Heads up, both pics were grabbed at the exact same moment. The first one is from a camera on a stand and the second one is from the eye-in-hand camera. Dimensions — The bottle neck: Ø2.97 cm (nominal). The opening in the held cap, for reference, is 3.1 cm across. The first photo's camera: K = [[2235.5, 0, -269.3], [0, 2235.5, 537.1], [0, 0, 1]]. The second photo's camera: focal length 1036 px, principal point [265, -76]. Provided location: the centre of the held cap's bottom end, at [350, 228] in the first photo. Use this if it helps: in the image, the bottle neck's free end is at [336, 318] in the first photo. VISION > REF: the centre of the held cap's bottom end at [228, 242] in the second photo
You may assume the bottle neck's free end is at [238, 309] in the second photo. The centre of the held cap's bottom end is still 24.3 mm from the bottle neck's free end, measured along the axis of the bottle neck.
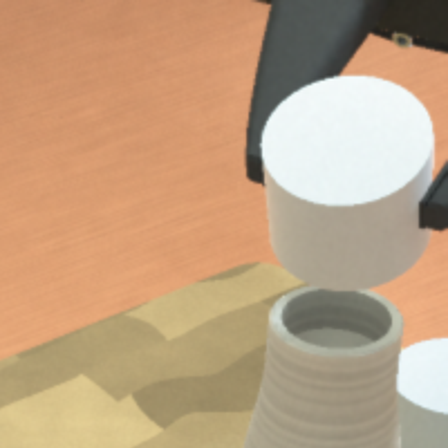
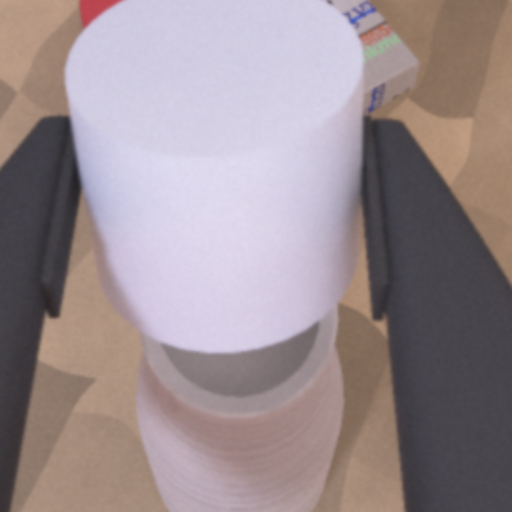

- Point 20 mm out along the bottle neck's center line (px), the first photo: [344, 242]
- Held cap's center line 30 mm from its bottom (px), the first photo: [346, 139]
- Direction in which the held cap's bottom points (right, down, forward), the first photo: [0.26, 0.50, 0.83]
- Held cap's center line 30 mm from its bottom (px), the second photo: [214, 56]
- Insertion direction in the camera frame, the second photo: [-0.01, 0.63, 0.78]
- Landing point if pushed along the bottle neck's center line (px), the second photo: [230, 305]
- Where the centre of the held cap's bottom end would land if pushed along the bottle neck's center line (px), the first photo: [340, 320]

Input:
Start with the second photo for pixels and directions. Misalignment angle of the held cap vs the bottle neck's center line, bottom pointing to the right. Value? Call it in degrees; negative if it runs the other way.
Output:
2

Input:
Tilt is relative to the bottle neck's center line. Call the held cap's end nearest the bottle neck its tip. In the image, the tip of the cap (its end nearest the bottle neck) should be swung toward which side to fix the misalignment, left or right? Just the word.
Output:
left

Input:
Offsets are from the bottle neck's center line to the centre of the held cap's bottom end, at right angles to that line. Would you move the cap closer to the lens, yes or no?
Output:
Yes

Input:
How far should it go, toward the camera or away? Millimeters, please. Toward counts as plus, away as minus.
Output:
+0.7 mm

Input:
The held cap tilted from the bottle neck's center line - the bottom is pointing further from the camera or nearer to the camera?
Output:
Nearer

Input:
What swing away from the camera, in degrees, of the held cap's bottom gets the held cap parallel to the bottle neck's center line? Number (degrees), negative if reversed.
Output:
22

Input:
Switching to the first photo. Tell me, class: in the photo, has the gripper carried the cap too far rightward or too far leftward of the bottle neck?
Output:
It has carried it too far rightward.
